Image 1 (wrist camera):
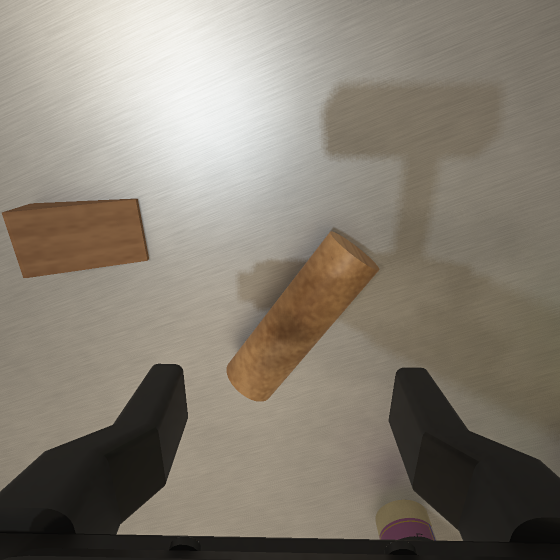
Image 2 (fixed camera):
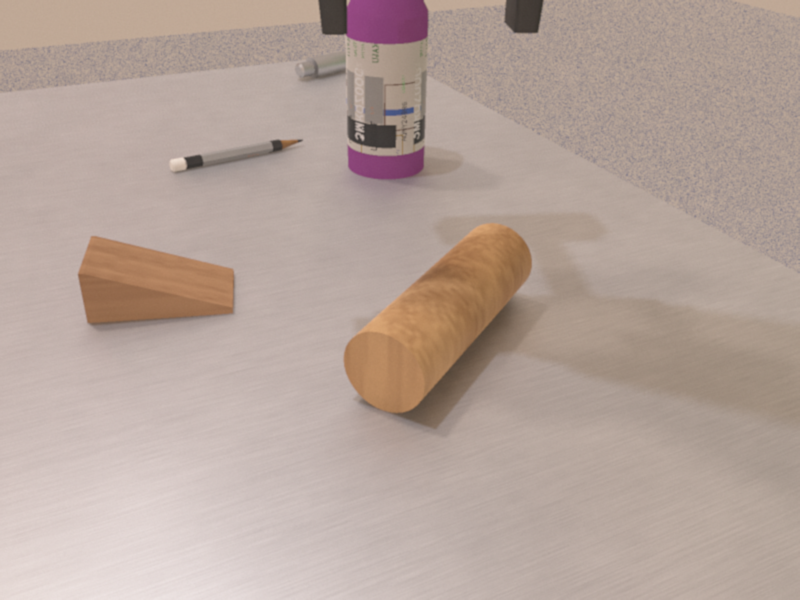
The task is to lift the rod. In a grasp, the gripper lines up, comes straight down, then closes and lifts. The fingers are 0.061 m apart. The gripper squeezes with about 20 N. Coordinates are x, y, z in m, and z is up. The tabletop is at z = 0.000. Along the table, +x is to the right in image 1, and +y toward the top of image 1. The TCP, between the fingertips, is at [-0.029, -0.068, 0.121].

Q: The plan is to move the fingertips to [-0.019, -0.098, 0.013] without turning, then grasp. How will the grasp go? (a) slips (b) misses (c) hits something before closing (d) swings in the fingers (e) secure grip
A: e

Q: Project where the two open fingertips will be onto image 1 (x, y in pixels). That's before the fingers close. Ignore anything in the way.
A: [251, 315] and [355, 316]

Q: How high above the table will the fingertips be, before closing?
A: 0.013 m
